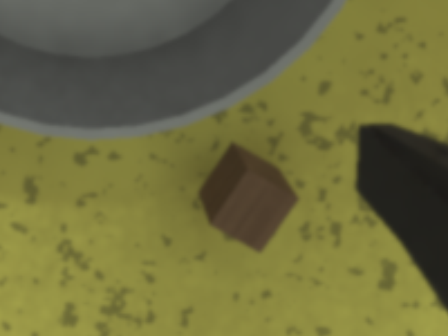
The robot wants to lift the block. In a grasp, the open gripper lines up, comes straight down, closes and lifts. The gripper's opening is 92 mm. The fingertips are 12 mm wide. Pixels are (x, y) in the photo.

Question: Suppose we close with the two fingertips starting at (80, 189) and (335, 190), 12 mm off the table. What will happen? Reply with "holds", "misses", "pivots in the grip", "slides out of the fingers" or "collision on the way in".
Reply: holds
